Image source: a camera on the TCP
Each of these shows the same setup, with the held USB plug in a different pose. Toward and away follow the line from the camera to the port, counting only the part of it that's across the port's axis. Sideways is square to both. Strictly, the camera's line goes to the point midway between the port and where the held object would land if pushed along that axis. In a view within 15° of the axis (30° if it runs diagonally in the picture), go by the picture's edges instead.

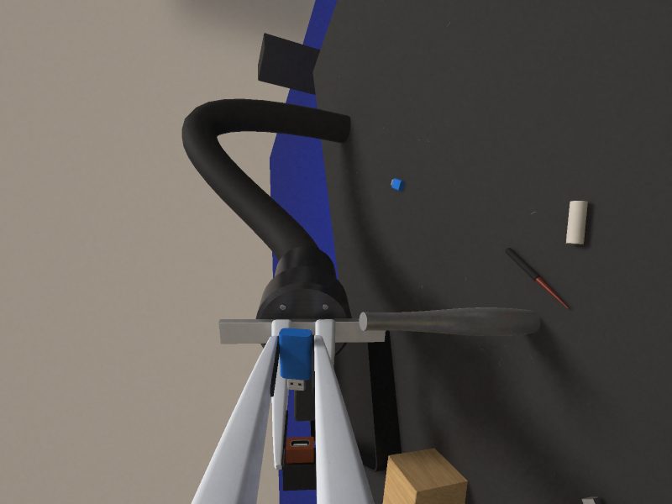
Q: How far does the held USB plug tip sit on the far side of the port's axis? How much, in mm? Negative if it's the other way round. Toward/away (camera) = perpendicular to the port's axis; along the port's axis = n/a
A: 2
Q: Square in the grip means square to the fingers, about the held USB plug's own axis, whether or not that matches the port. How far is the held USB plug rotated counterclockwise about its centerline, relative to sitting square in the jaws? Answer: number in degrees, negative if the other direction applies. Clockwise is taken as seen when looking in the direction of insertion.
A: -12
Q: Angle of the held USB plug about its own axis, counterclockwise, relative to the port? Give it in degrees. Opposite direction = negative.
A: -12
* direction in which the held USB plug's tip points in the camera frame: [-0.01, 0.97, 0.26]
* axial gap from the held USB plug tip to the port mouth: 30 mm

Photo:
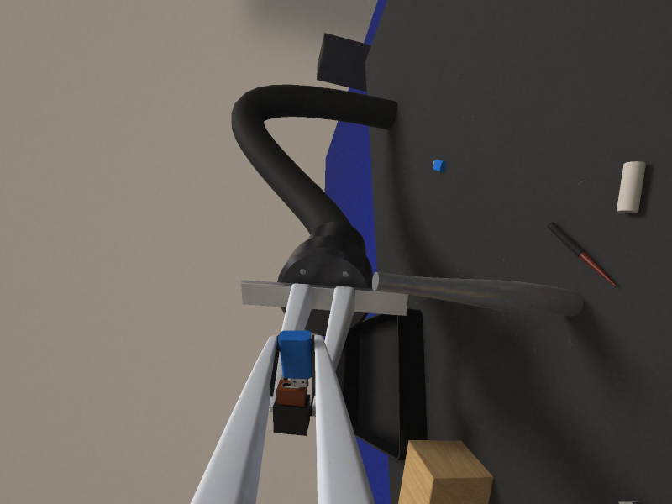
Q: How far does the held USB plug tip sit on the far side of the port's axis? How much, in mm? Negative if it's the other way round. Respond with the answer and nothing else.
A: -2
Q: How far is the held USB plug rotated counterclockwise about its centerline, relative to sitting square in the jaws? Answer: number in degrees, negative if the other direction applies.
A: -8
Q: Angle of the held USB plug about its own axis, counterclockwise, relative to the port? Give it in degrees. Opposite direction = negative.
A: 1
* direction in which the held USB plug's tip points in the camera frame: [0.04, 0.92, 0.40]
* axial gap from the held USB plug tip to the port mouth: 1 mm

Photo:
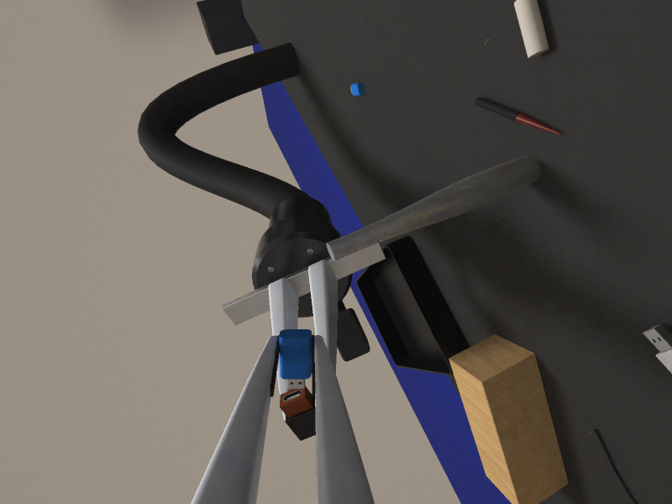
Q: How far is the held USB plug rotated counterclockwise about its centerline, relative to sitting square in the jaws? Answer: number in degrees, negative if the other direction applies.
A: 0
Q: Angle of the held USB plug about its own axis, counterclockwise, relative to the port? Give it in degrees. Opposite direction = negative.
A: 0
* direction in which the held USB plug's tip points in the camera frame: [-0.03, 0.95, 0.31]
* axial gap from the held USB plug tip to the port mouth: 4 mm

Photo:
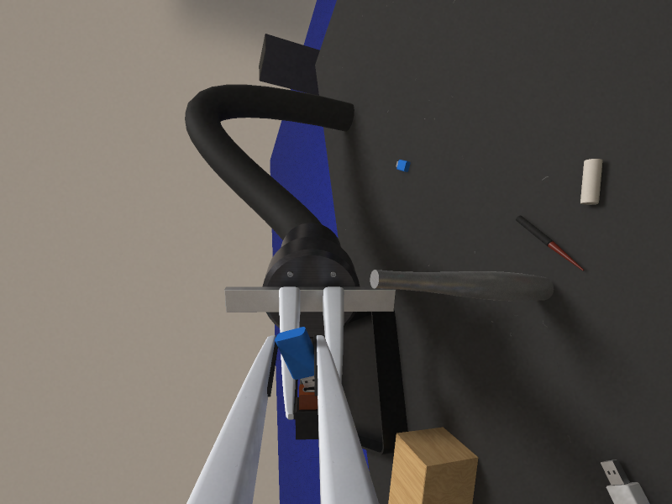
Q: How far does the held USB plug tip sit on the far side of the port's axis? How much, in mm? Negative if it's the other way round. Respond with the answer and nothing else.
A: 0
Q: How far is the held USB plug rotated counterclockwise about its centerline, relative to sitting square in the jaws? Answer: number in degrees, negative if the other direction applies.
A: -11
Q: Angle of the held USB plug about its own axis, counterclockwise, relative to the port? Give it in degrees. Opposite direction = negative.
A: -11
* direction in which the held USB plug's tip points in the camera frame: [0.34, 0.89, 0.30]
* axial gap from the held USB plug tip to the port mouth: 2 mm

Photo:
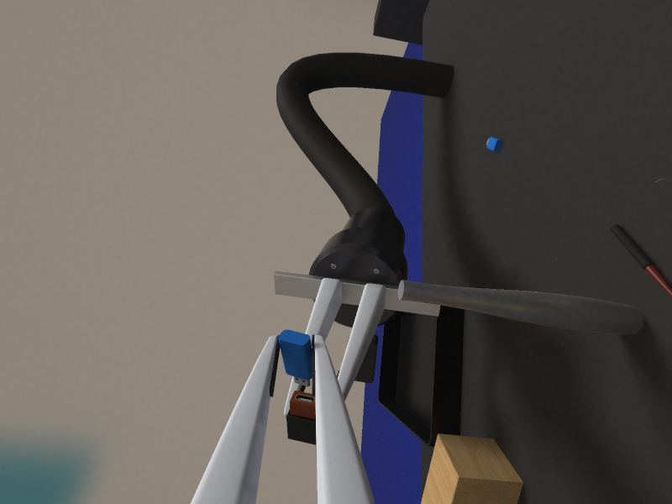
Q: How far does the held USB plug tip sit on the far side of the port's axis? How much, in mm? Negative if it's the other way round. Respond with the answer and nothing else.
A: 1
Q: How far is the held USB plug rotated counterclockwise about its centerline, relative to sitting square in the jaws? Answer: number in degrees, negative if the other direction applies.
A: -28
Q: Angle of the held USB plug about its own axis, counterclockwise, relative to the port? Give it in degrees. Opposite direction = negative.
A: -11
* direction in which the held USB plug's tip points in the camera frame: [0.08, 0.88, 0.47]
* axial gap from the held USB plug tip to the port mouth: 9 mm

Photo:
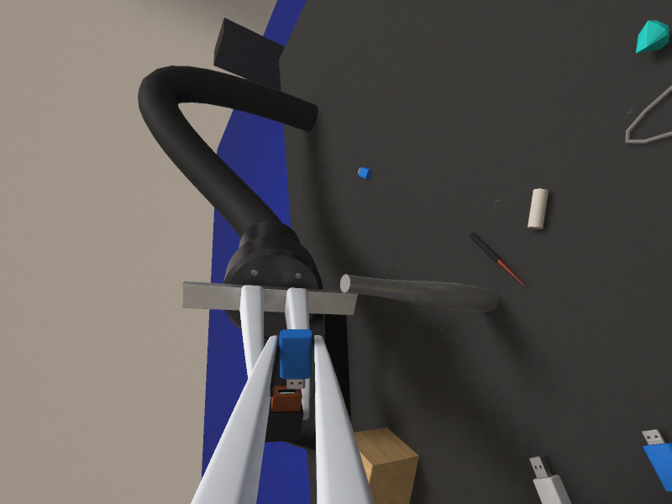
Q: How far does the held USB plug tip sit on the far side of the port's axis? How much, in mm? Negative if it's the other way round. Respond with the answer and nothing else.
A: 0
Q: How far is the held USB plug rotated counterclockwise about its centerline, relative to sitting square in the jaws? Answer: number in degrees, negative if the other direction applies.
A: 0
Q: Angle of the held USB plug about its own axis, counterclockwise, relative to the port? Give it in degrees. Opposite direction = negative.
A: -8
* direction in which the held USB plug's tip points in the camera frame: [-0.03, 0.95, 0.31]
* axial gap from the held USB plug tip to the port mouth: 2 mm
